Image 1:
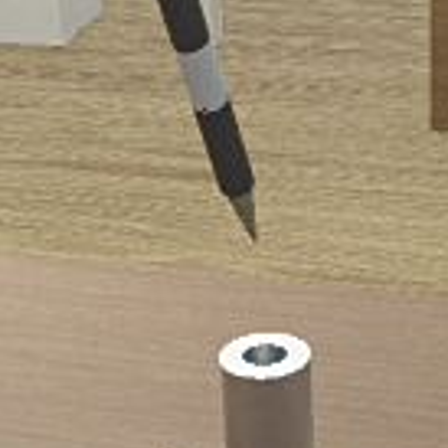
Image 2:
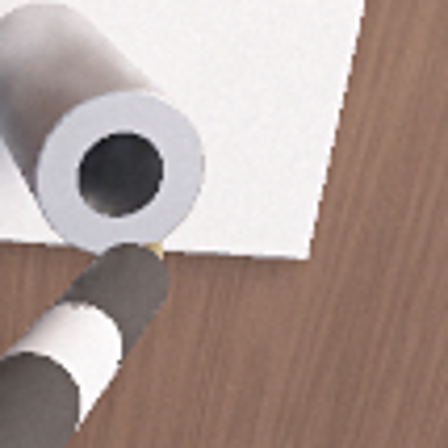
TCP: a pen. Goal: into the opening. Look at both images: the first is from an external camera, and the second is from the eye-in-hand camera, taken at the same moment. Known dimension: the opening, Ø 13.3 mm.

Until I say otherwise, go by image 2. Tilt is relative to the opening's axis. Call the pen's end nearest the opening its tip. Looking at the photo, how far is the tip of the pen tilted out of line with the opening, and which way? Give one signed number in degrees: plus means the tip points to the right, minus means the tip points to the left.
22°

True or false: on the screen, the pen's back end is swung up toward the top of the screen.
True

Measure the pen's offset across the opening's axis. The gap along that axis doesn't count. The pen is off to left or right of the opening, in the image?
Left
